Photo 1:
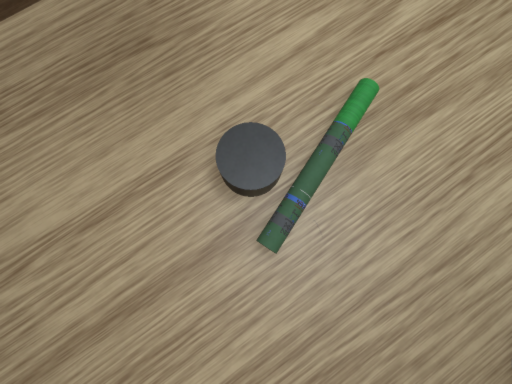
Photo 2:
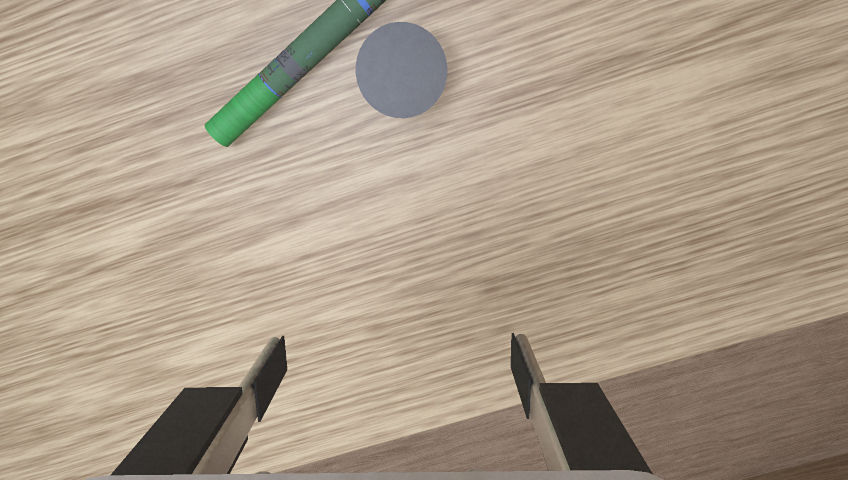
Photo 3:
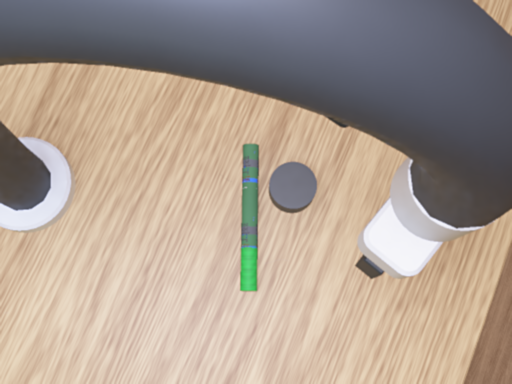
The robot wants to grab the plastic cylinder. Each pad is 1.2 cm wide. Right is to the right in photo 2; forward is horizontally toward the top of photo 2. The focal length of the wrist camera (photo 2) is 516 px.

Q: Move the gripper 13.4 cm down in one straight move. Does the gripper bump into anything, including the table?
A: No

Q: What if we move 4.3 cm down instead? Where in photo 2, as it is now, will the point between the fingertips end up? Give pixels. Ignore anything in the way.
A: (404, 298)

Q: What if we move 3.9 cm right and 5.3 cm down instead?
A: (502, 290)

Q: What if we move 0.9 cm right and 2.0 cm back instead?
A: (426, 408)

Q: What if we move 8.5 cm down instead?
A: (408, 266)

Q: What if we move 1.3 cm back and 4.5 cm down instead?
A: (404, 329)

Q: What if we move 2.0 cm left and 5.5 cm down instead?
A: (357, 288)

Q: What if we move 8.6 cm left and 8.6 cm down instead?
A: (224, 265)

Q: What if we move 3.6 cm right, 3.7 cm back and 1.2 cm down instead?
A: (506, 433)
